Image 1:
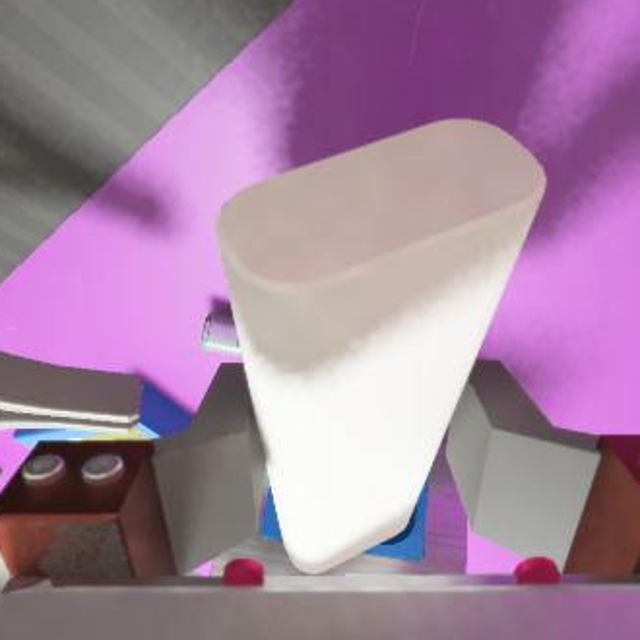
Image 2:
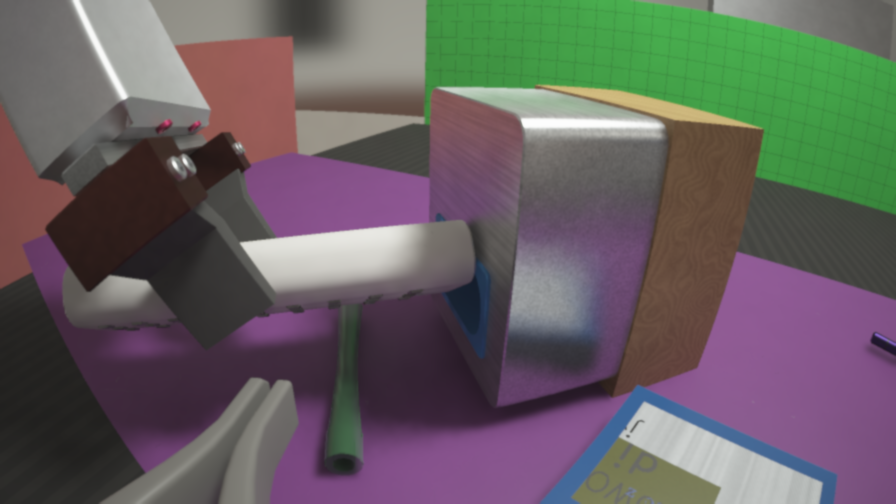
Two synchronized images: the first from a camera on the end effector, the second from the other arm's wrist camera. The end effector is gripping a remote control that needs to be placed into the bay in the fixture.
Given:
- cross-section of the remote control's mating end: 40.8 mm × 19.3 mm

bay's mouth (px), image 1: (346, 503)
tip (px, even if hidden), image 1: (346, 525)
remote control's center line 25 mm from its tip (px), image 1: (349, 496)
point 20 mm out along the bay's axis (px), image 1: (348, 478)
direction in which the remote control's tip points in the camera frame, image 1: [0.03, 0.50, 0.87]
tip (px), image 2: (455, 258)
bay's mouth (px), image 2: (456, 279)
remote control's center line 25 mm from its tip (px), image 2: (380, 267)
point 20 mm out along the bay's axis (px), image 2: (397, 287)
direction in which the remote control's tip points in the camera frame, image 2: [0.95, -0.11, 0.28]
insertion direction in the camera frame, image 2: [0.95, -0.11, 0.28]
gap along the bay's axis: 0.2 mm
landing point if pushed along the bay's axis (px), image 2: (455, 258)
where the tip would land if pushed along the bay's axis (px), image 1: (346, 526)
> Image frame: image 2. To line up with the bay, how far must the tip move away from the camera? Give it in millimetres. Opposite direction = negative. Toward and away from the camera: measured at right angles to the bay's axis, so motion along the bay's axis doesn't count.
+2.7
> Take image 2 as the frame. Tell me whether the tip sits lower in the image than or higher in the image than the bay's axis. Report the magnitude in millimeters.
higher, 7.1 mm
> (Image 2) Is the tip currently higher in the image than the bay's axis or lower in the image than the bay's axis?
higher
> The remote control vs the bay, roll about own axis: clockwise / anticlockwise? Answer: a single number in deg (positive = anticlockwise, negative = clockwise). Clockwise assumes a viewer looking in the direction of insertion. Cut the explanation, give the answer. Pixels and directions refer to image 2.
+36
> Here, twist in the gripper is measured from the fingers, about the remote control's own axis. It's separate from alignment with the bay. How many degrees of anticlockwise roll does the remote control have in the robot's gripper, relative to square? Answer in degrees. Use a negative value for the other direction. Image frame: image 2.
+26
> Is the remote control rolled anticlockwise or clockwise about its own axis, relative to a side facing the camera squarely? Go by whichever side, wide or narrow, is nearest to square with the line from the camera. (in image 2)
anticlockwise
